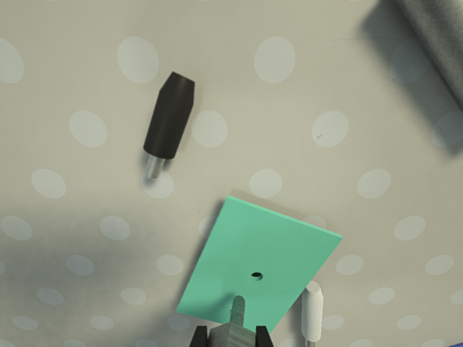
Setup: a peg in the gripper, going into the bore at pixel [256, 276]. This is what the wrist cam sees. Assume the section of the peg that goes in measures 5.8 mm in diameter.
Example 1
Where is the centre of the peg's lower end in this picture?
[239, 297]
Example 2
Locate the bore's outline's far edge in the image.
[256, 281]
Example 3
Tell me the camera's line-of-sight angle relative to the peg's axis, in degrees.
50°
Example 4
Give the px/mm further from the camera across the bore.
1.5
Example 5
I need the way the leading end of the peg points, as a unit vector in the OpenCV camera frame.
[0.16, -0.31, 0.94]
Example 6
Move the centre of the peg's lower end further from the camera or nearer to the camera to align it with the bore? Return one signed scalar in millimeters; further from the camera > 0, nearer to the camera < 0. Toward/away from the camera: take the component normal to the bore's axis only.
-7.2
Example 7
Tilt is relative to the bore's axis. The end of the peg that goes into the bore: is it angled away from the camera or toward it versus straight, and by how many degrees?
Away from the camera, 5°
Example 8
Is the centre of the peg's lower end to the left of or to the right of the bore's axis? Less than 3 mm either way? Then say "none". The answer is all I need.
left
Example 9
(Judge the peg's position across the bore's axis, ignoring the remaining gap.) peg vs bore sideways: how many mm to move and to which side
8.8 mm, right
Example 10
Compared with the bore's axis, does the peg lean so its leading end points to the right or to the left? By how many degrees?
right, 9°
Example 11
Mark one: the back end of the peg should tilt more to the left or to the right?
right
